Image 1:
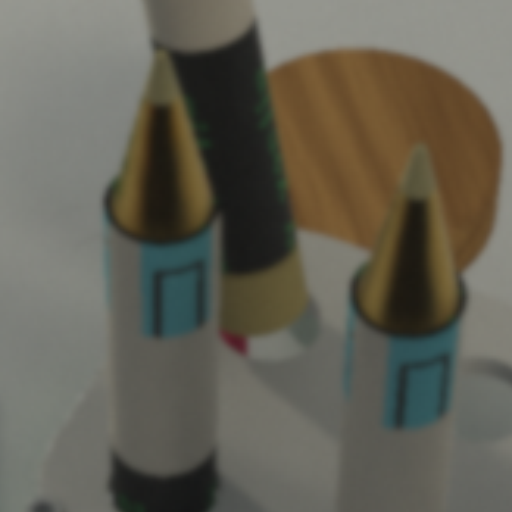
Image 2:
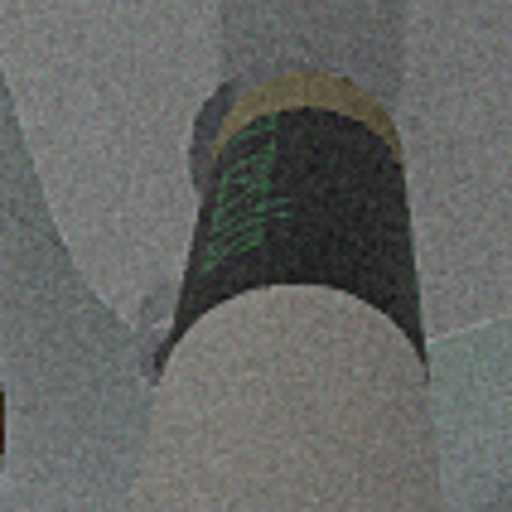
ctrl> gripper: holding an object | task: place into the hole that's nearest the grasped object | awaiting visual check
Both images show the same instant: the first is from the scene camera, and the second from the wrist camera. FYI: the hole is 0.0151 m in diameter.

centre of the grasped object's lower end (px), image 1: (259,308)
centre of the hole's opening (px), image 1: (269,319)
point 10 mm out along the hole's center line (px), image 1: (270,273)
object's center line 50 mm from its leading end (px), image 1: (201,18)
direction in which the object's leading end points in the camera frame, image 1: [0.10, 0.77, 0.63]
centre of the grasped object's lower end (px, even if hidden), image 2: (308,160)
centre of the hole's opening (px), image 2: (287,154)
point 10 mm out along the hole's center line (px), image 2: (284,158)
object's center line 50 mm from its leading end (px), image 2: (294,415)
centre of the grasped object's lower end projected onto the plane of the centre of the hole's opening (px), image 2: (309,159)
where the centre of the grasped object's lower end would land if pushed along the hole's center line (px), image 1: (259,324)
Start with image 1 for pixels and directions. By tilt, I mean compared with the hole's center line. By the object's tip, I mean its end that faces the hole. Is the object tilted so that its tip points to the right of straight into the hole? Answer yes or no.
yes
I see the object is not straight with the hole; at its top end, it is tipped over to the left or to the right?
It is tipped to the left.
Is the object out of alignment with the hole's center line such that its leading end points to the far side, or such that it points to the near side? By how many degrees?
near side, 9.3°
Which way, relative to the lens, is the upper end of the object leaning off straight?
Away from the lens
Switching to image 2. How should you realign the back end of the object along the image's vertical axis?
Tilt it up
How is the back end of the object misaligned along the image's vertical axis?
Tilted down
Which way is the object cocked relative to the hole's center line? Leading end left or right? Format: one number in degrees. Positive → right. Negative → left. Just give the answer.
0.1
